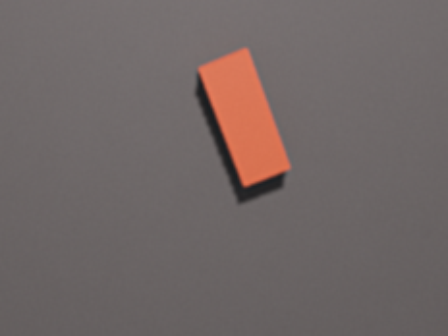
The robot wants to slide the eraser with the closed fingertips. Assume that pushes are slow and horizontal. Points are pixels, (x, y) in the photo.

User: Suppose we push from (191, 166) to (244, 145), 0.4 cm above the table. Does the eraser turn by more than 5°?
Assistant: Yes.
